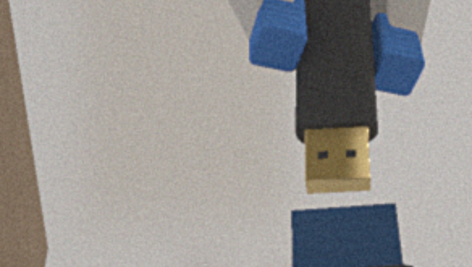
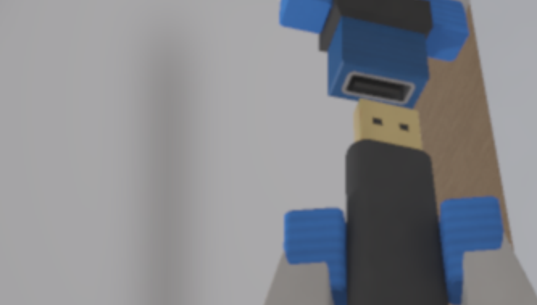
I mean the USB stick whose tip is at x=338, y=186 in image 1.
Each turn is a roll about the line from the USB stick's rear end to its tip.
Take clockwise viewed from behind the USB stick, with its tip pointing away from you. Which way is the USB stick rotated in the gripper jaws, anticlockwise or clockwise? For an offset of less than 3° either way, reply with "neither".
Clockwise

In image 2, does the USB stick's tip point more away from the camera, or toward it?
Away
